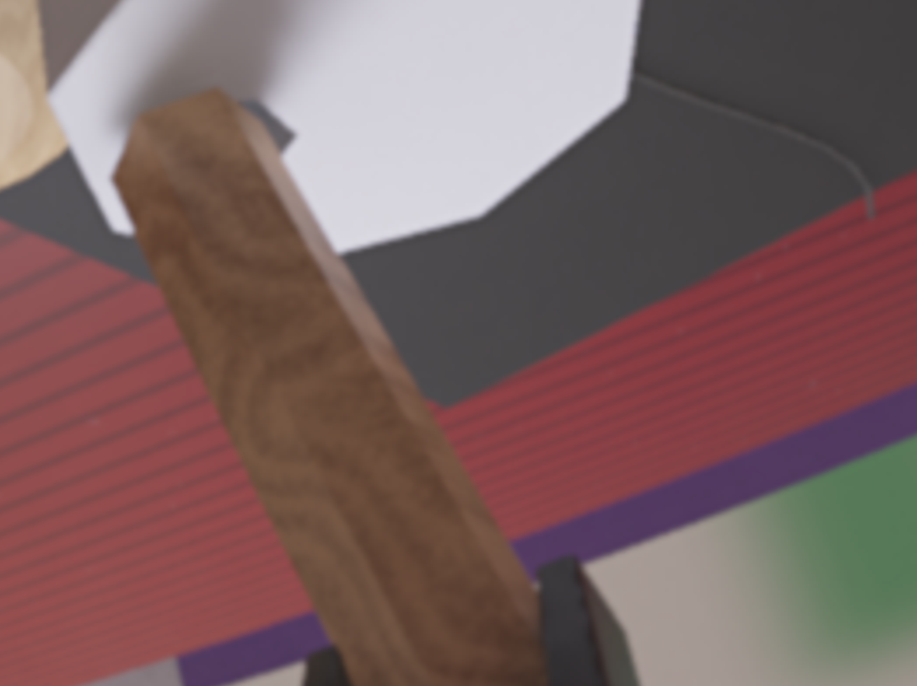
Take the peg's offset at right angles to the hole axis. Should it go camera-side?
No.

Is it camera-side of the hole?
Yes.

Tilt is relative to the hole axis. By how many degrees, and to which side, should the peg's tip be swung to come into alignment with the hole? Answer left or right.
12 degrees, right

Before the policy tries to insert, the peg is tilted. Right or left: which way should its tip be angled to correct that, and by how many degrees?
Right, 12 degrees

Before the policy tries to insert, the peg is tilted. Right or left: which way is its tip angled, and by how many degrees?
Left, 12 degrees

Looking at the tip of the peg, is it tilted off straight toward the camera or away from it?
Away

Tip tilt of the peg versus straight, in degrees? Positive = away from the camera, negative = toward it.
+6°

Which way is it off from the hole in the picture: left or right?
Left
